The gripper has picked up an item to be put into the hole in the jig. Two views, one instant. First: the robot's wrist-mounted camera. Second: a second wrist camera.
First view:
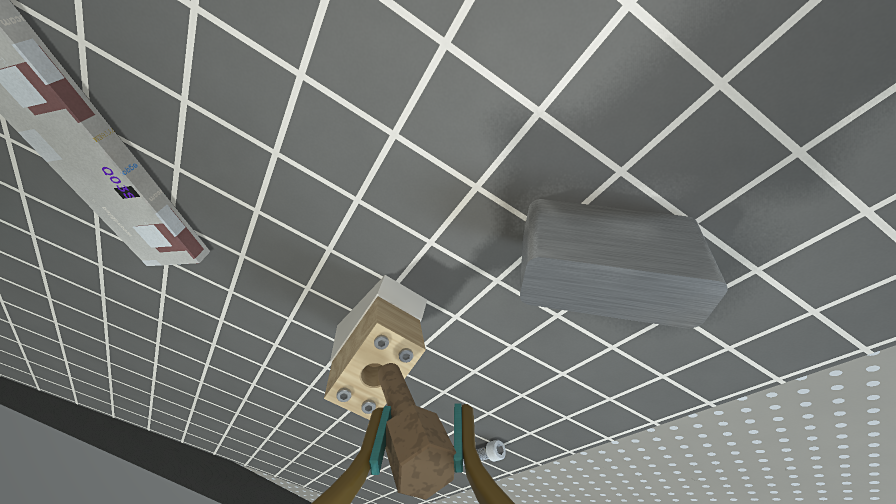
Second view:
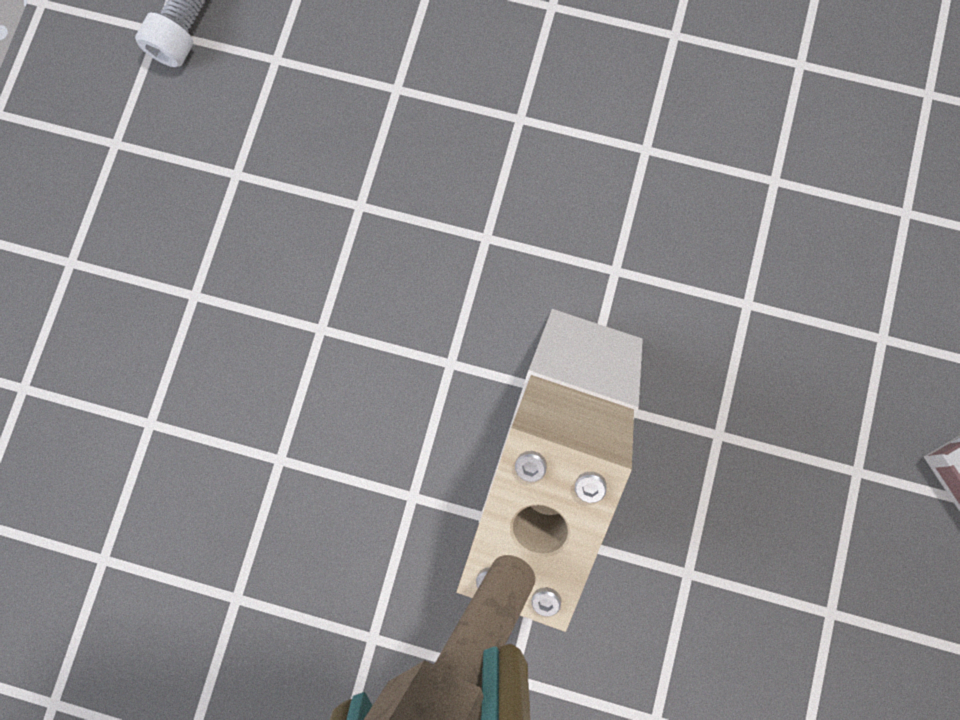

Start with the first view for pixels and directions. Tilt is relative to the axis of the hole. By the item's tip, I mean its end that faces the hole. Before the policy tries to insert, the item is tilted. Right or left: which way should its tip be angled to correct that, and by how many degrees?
Right, 10.9 degrees
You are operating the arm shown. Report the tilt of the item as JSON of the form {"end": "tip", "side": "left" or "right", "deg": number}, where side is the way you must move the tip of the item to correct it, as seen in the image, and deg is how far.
{"end": "tip", "side": "right", "deg": 10.9}
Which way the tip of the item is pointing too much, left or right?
It points too much to the left.
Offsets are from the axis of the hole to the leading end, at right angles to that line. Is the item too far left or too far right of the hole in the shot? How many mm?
Right, 5.5 mm
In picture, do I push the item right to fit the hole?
No
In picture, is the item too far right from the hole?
Yes
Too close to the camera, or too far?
Too close.
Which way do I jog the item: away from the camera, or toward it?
away
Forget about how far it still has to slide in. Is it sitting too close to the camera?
Yes
